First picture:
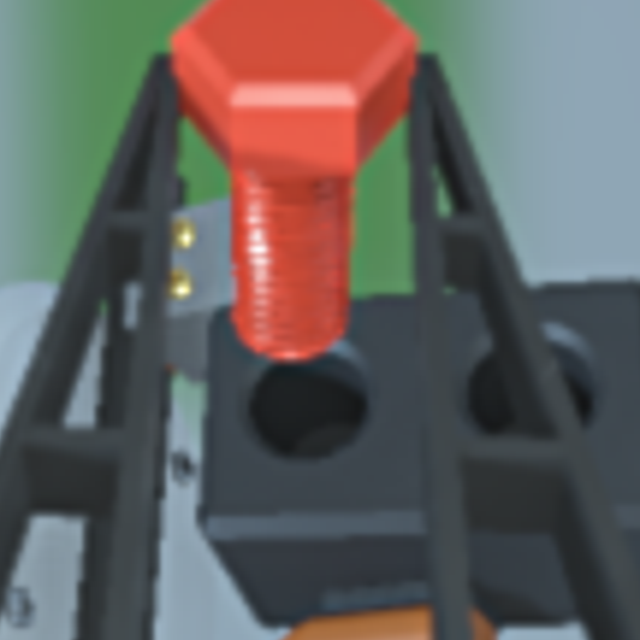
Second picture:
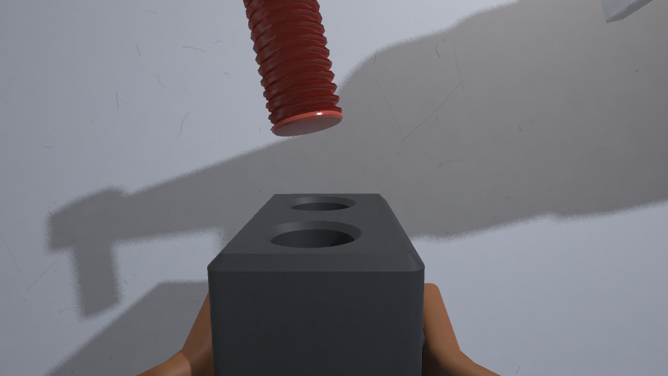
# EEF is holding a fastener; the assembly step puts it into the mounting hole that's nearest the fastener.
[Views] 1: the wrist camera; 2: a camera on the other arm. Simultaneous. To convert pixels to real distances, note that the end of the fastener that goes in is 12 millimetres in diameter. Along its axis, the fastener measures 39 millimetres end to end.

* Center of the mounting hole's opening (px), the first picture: (306, 396)
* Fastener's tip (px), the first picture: (290, 318)
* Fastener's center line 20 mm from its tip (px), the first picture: (292, 181)
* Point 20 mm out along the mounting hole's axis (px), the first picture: (269, 309)
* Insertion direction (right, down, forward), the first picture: [0.30, 0.53, 0.79]
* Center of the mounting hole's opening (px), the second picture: (312, 232)
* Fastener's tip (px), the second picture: (308, 127)
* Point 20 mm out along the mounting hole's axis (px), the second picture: (310, 106)
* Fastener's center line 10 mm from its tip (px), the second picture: (295, 66)
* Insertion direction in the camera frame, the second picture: [0.01, 0.99, 0.16]
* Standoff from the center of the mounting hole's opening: 16.9 mm
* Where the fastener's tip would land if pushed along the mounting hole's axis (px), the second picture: (309, 230)
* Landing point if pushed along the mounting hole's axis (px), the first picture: (320, 392)
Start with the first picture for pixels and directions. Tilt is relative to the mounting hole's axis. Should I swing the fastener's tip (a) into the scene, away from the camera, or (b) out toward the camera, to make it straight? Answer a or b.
a
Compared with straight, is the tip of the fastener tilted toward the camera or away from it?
The tip is tilted 7.5° toward the camera.
